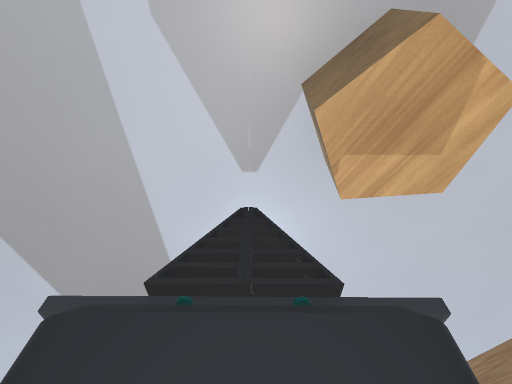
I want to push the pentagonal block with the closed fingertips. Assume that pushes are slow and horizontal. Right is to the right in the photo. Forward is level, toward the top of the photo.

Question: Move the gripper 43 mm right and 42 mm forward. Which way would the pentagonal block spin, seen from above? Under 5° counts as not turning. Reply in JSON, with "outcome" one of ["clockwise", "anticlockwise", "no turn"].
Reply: {"outcome": "no turn"}
